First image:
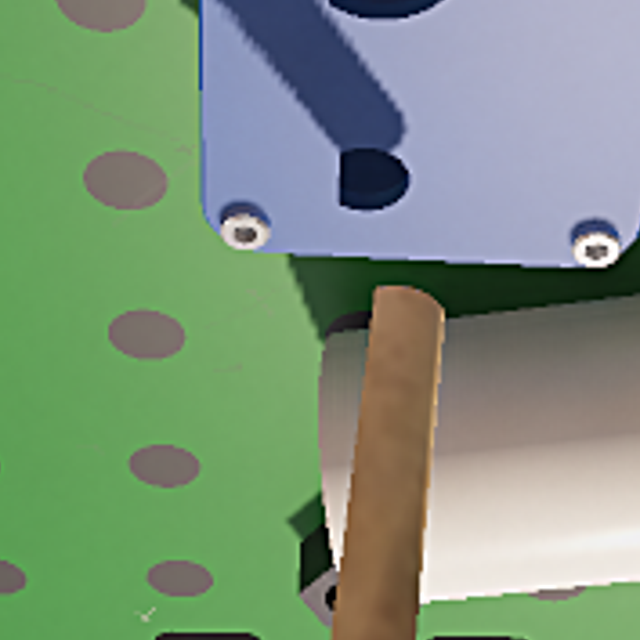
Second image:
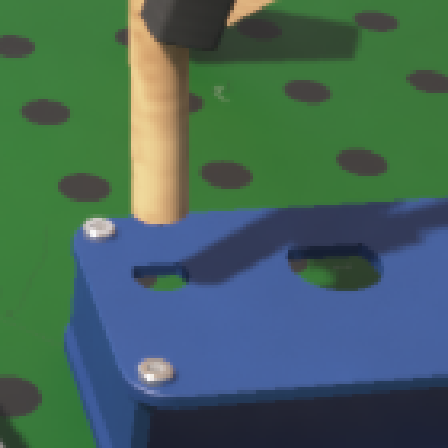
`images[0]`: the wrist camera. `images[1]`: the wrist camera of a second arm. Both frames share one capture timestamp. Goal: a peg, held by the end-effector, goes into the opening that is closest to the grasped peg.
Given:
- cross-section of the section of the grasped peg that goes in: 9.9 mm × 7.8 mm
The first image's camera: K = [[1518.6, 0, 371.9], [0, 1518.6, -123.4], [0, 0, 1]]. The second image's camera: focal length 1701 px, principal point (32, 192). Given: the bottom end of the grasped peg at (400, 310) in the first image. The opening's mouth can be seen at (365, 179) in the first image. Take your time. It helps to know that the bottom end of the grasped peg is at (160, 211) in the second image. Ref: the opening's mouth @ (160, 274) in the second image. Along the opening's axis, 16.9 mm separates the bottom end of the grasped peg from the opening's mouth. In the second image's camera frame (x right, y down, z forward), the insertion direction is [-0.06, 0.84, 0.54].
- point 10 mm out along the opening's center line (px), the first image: (364, 244)
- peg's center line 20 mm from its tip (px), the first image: (381, 477)
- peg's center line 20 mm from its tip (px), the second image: (159, 110)
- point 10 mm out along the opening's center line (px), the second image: (166, 229)
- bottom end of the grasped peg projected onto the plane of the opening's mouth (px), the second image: (151, 289)
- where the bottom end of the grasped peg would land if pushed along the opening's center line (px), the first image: (399, 198)

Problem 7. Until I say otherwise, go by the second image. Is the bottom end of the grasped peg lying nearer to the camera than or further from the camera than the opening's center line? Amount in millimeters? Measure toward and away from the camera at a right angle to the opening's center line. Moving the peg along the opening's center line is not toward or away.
5.0 mm nearer

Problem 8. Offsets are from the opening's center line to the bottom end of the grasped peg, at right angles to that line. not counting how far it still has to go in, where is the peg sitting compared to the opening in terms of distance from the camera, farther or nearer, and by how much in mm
nearer, 5.0 mm

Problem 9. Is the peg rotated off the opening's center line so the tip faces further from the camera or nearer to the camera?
nearer

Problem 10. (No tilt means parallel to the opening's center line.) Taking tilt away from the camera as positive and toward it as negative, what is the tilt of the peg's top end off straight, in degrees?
+4°

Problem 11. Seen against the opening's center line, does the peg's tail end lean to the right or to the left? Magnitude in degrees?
6° left

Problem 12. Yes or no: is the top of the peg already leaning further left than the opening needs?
yes
